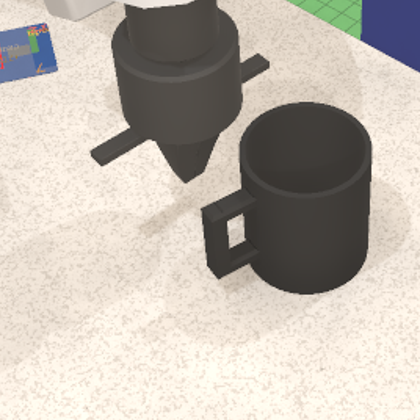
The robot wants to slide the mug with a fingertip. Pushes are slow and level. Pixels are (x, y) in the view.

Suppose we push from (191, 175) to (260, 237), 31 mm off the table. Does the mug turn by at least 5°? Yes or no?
Yes
